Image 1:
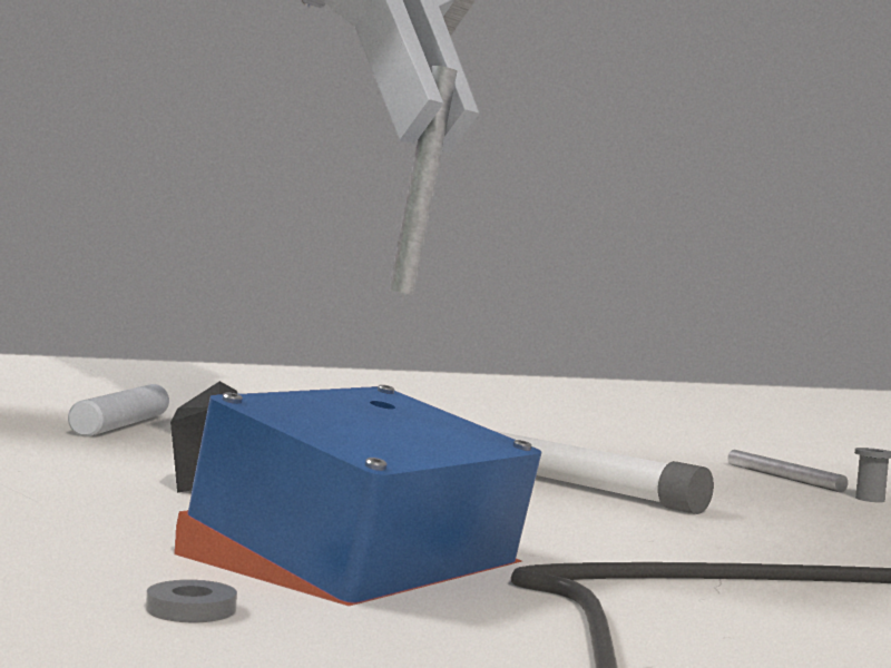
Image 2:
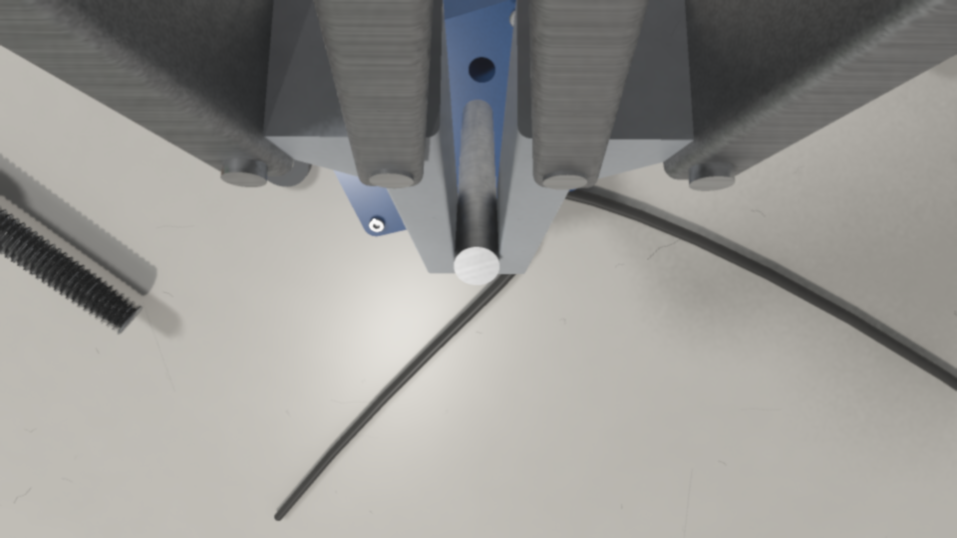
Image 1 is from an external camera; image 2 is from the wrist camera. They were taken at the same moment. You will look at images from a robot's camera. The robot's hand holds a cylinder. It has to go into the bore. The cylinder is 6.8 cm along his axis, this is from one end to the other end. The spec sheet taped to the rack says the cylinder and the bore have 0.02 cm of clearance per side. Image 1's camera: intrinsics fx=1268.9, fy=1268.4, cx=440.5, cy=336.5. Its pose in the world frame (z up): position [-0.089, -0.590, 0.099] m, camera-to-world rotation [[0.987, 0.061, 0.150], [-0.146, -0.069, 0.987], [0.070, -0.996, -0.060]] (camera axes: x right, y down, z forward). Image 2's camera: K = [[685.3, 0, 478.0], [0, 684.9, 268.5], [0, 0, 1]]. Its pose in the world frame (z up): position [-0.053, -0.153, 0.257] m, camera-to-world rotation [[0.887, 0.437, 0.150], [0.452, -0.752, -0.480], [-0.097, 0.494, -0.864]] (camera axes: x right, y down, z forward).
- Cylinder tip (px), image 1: (401, 292)
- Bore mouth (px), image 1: (382, 404)
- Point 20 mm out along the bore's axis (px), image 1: (396, 342)
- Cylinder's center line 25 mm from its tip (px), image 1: (416, 211)
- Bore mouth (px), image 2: (481, 70)
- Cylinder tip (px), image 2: (477, 114)
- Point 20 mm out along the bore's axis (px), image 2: (479, 101)
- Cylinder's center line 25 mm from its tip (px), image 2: (477, 156)
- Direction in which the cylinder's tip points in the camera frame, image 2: [0.00, -0.56, 0.83]
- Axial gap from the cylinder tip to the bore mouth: 35 mm
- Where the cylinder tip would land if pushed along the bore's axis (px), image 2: (482, 57)
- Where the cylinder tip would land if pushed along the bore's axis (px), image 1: (377, 401)

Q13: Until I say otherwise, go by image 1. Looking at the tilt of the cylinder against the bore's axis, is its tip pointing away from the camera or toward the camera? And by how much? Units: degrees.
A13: 6° toward

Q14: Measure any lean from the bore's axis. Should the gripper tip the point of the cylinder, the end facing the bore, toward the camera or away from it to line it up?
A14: Away from it

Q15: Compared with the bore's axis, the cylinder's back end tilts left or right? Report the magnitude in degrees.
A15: 1° left

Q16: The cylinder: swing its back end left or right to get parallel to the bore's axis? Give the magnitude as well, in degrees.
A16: 1° right

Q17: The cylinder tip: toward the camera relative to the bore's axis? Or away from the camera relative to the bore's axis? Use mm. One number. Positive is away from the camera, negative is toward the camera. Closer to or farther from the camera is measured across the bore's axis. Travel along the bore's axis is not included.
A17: +3

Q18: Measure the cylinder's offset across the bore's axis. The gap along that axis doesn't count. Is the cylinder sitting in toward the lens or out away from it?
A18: out

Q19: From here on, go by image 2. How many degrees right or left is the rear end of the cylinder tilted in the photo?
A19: 2° right.

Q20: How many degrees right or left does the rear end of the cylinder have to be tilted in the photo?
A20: 2° left.
